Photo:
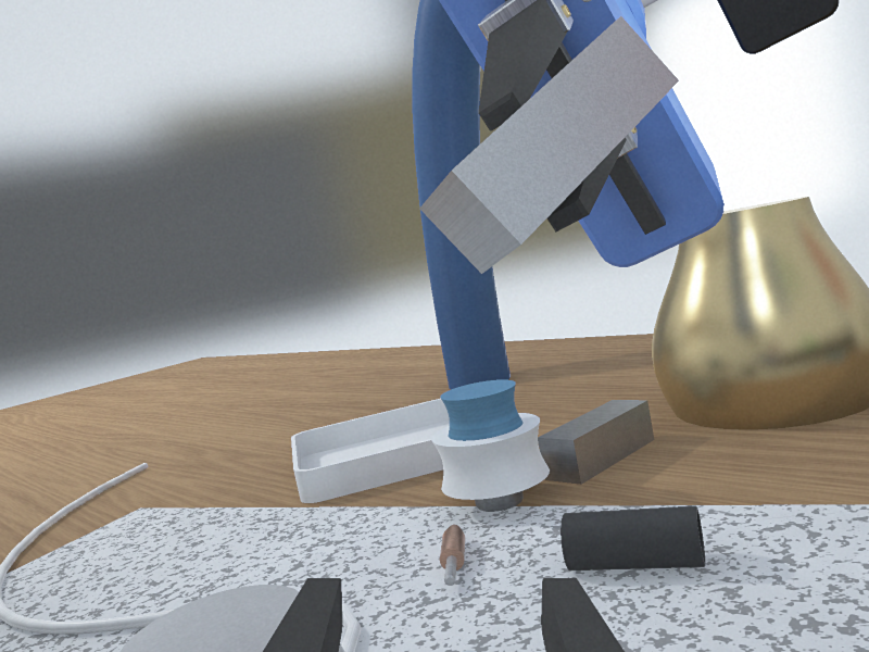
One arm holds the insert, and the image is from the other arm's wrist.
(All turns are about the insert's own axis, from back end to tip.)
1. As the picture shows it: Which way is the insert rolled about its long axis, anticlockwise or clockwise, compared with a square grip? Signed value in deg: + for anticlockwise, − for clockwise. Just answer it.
16
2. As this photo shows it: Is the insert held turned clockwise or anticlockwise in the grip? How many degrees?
16 deg anticlockwise
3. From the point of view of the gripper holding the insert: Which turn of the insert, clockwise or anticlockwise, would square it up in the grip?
Anticlockwise
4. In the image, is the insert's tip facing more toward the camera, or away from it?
Toward
